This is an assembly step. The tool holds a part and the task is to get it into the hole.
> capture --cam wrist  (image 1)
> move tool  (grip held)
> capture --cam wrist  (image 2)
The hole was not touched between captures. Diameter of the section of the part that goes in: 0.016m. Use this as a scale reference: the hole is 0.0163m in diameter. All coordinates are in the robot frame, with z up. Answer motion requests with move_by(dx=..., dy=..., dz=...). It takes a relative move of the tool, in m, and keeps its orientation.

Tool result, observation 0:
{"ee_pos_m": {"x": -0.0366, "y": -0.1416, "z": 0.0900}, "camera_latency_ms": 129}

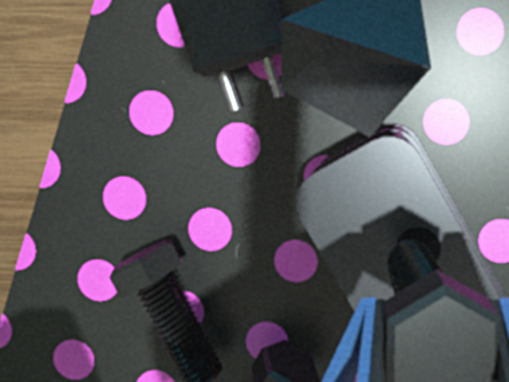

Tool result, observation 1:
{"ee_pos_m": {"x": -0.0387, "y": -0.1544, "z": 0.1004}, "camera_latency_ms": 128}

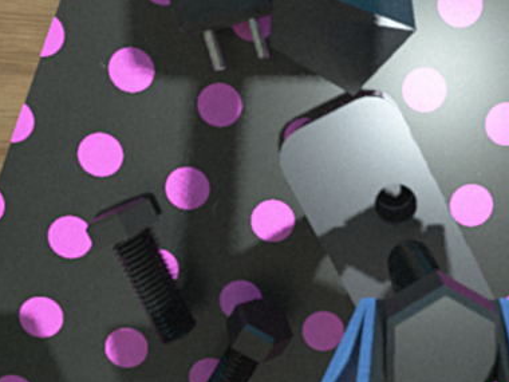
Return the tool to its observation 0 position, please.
move_by(dx=0.0021, dy=0.0128, dz=-0.0104)
